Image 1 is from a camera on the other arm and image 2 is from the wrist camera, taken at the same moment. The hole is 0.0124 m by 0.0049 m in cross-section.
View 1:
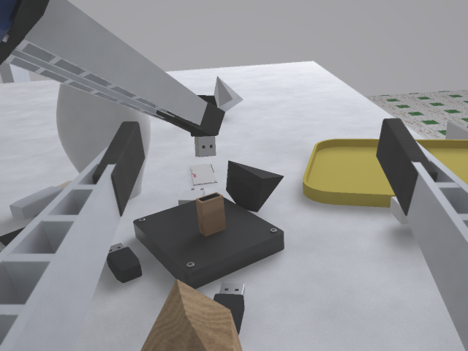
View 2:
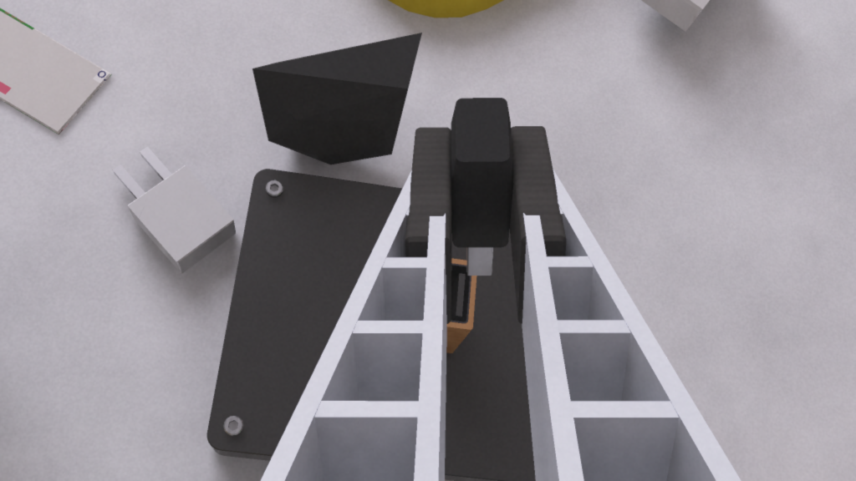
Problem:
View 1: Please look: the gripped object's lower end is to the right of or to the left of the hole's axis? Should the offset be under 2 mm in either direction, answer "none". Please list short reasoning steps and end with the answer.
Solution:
Tip at (205, 156), hole at (209, 197)
Gap along the axis ≈ 26.2 mm
Pushed straight in, it lands at (209, 196)
Its miss has a component of 0.6 px right
Scale that way ≈ 1.63 px/mm
Offset = 0.6 / 1.63 = 0.4 mm
=> none
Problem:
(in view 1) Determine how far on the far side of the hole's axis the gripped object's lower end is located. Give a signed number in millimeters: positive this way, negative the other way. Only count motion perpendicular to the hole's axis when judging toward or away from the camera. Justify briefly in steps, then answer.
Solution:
View 1: tip at (205, 156), hole at (209, 197)
View 2: tip at (478, 247), hole at (457, 293)
Let g be the gap along the axis, d the offset away from view 1's camera, and s the offset to the right in view 1
s ≈ 0.4 mm
In view 1 it looks 24.4 mm out along the axis: 0.92 g + 0.4 d = 24.4
In view 2 it looks -1.1 mm across the axis (right is positive): -1.0 d + 0.03 s = -1.1
Solving: g = 26.0 mm, d = 1.1 mm
=> 1.1
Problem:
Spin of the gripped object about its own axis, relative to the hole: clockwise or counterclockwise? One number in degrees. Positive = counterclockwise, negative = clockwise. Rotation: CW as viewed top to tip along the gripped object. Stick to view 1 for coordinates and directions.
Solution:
4
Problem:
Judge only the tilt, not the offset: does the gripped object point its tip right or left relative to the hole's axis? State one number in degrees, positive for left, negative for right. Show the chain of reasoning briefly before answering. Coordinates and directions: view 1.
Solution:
Tip at (205, 156)
30 mm back along its center line: (203, 105)
If it were straight, that would be at (200, 106)
The difference has a component of 2.7 px right
At about 1.74 px/mm, that's 2.7 / 1.74 = 1.6 mm
Its top leans asin(1.6 / 30) = 3° that way, so its tip points left
=> 3
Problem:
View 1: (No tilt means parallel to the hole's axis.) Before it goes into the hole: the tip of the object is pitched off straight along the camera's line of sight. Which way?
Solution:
Toward the lens
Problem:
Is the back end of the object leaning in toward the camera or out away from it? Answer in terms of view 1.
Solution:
away
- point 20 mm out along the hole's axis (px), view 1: (206, 166)
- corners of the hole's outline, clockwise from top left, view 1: (198, 199), (216, 193), (220, 195), (202, 201)
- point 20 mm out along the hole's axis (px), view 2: (476, 263)
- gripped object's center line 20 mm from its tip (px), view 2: (480, 187)
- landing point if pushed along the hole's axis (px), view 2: (453, 288)
